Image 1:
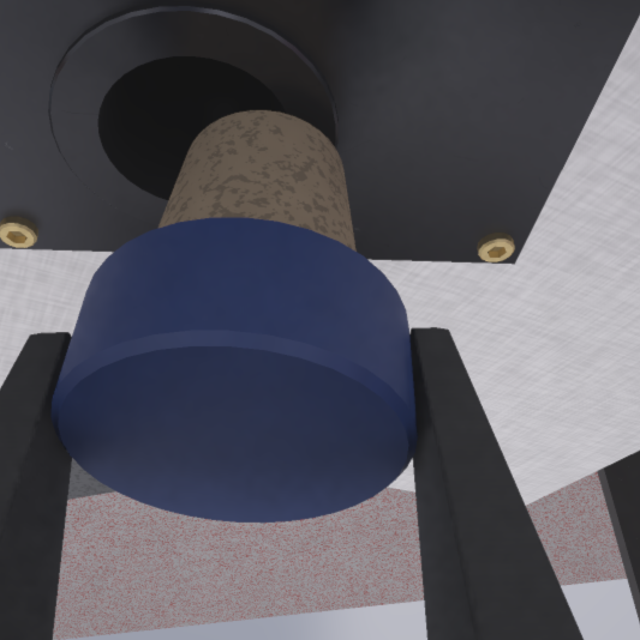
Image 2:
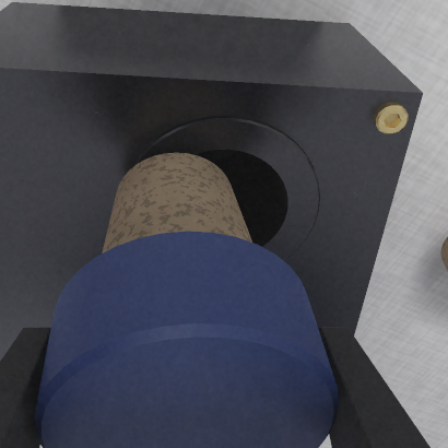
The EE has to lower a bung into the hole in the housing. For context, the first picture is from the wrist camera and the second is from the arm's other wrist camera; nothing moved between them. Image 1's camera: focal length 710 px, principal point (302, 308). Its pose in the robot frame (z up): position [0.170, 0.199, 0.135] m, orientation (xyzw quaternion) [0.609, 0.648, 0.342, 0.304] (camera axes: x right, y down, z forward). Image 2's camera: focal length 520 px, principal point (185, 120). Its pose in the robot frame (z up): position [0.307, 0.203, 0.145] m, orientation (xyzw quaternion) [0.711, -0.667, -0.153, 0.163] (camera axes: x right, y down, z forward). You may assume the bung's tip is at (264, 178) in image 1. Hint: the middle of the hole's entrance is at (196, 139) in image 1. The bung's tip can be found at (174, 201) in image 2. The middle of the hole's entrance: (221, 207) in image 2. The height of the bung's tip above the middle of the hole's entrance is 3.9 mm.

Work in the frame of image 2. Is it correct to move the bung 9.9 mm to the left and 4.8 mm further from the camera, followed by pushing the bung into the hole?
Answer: Not yet. That move goes the wrong way. Tilt the bung's back end 3 degrees to the left and 5 degrees nearer to the camera, pivoting on its leading end. Shift the bung 9.9 mm to the right and 4.8 mm further from the camera. Then push it straight in.

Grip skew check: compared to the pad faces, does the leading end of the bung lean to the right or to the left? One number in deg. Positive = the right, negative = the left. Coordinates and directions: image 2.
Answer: -3
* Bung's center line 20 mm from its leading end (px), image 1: (254, 275)
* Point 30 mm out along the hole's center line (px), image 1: (180, 301)
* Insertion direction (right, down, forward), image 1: [-0.02, -0.81, 0.58]
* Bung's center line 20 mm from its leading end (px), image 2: (179, 275)
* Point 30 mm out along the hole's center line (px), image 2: (233, 314)
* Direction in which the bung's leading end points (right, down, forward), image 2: [-0.06, -0.51, 0.86]
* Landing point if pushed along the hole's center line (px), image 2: (174, 190)
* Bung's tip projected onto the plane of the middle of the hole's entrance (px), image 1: (265, 160)

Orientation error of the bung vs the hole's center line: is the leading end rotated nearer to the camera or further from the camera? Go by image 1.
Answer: Further

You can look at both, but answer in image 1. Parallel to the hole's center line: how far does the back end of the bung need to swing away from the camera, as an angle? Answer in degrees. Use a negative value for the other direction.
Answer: 4
